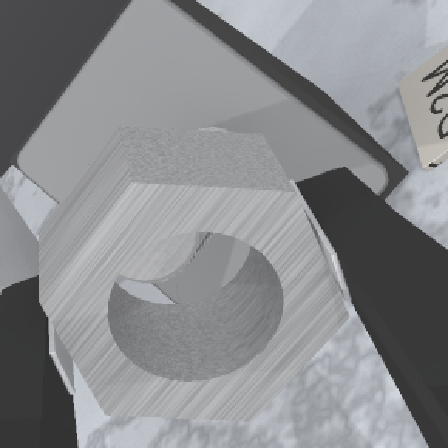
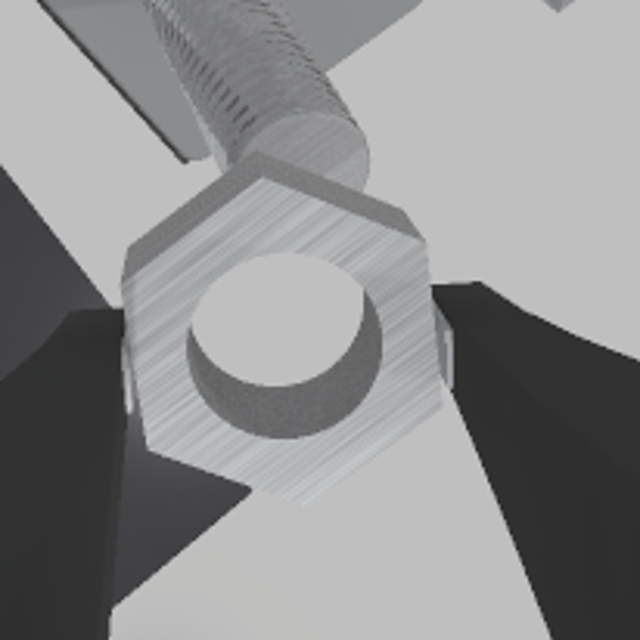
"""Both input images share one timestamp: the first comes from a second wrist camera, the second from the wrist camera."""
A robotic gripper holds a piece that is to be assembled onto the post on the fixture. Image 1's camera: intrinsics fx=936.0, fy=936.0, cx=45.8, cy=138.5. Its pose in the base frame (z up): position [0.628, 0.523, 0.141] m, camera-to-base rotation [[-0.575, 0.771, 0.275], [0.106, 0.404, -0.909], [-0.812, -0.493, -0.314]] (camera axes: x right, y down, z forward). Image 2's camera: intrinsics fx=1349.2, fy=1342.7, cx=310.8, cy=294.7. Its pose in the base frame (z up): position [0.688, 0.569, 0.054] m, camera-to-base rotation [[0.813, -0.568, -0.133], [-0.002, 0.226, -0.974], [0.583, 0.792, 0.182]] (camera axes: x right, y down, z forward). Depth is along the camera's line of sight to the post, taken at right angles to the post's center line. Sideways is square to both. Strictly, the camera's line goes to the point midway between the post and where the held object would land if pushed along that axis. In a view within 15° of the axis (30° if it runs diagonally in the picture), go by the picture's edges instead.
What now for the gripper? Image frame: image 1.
Tilt the piece's tail end 19 degrees left and 17 degrees up in the image, pivoting on its leading end. Move the piece 11 mm left and 4 mm down in the image. Then push it straight on.
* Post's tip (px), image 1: [141, 225]
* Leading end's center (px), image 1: [175, 238]
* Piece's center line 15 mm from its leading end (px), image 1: [192, 299]
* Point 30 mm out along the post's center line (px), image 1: [90, 266]
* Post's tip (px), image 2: [303, 176]
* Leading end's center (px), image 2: [276, 303]
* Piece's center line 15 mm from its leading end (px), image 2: [284, 342]
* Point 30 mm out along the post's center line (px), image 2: [378, 312]
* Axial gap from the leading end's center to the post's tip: 25 mm
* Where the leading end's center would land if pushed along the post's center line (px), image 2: [222, 187]
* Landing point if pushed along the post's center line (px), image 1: [205, 207]
